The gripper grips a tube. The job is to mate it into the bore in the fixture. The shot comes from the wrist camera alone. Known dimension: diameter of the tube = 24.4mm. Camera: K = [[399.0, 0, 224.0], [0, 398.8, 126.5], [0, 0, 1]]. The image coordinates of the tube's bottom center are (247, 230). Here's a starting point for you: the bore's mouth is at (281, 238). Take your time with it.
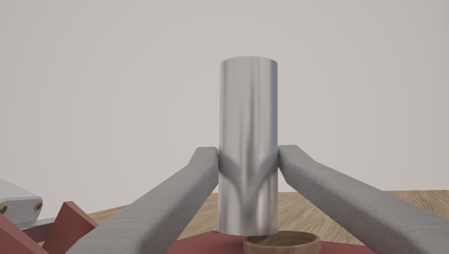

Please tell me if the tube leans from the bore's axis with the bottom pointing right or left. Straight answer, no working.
Left

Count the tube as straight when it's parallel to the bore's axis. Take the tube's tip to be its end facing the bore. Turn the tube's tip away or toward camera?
away

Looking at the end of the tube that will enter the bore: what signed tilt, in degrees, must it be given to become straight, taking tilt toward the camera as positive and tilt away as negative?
-2°

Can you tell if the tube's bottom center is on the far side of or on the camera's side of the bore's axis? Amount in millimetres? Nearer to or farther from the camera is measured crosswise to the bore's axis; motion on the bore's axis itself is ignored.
Far side, 9.0 mm

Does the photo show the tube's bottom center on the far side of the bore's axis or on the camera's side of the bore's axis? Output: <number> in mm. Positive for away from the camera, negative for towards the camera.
9.0
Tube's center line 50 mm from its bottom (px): (248, 107)
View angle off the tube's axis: 81°
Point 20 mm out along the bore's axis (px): (277, 184)
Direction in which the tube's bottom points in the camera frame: [-0.01, 1.00, -0.09]
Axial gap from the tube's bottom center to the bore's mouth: 1.5 mm
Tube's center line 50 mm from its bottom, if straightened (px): (240, 107)
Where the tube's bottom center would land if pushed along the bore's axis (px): (248, 234)
